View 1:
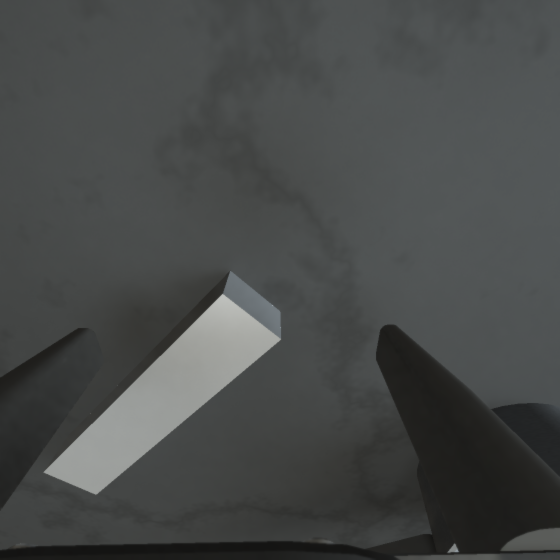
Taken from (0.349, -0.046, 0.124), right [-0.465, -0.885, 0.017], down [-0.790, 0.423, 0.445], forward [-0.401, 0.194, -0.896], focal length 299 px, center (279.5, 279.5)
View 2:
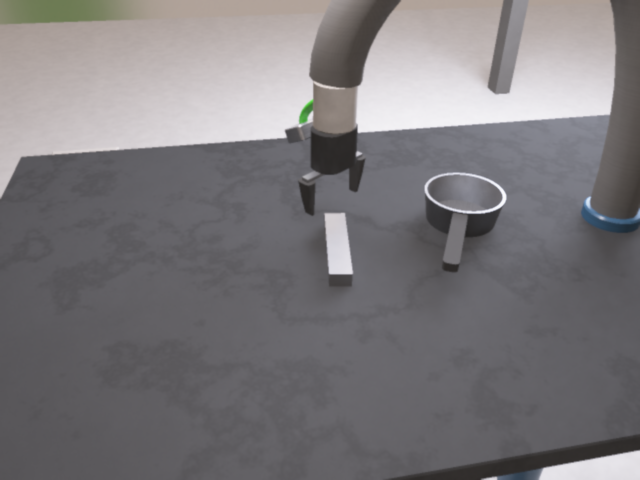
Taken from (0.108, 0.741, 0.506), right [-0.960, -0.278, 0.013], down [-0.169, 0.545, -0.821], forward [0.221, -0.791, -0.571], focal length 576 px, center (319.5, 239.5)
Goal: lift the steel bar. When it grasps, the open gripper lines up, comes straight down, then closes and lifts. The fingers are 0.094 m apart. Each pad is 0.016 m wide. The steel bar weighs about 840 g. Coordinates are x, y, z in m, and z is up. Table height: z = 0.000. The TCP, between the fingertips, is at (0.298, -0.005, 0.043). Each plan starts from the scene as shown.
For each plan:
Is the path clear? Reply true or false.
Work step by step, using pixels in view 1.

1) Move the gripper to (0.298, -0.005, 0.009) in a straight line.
Path of the gripper's tip: (239, 344) to (247, 294)
Height above the table: 0.043 m to 0.009 m
Nothing is in the way.
Answer: true

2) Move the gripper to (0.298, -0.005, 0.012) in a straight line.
Path of the gripper's tip: (239, 344) to (247, 298)
Height above the table: 0.043 m to 0.012 m
Nothing is in the way.
Answer: true

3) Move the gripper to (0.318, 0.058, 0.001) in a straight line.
Path of the gripper's tip: (239, 344) to (114, 309)
Height above the table: 0.043 m to 0.001 m
After 0.042 m, a finger hits the steel bar at (278, 338).
Answer: false
